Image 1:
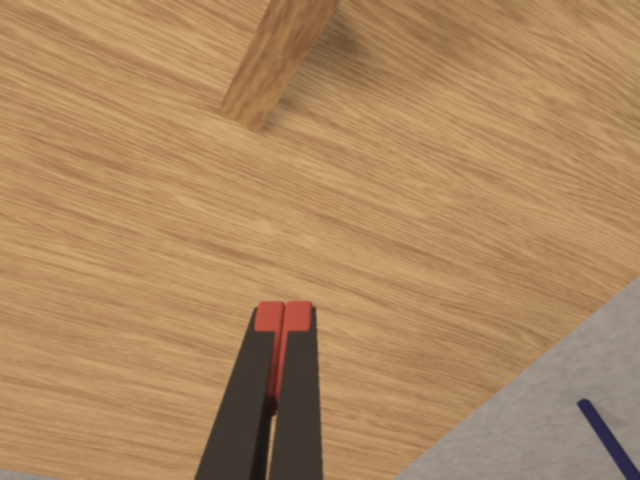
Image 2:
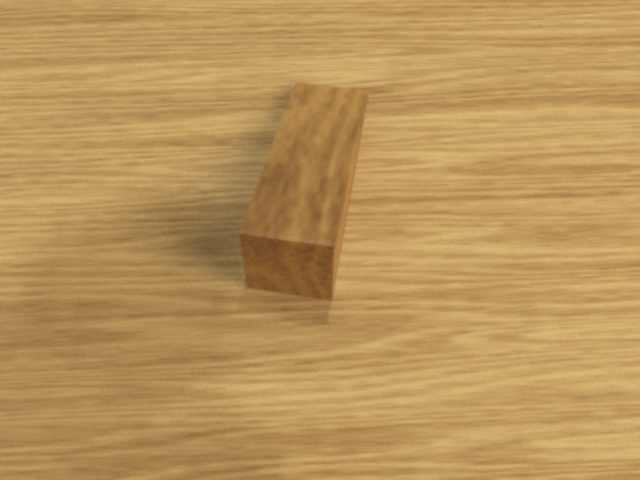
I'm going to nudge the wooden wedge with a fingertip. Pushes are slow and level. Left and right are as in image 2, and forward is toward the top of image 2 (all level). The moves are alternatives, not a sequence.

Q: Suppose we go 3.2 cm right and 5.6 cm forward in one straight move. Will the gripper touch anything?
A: No.

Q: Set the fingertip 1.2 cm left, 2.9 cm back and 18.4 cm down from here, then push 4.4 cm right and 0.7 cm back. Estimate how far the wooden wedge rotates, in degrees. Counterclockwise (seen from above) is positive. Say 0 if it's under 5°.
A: -24

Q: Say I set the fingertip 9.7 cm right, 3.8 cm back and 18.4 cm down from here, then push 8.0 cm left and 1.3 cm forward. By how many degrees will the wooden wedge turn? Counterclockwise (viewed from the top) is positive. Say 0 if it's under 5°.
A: 54

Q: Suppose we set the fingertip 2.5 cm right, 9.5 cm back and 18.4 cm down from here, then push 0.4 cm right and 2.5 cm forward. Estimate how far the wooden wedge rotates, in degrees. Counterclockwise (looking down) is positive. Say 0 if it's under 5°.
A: 0

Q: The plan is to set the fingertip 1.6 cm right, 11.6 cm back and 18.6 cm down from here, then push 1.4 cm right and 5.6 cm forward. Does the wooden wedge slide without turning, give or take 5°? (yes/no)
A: yes

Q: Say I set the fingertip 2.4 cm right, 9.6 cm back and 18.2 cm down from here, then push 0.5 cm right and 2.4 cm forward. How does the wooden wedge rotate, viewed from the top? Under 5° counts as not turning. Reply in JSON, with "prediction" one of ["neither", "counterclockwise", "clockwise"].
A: {"prediction": "neither"}
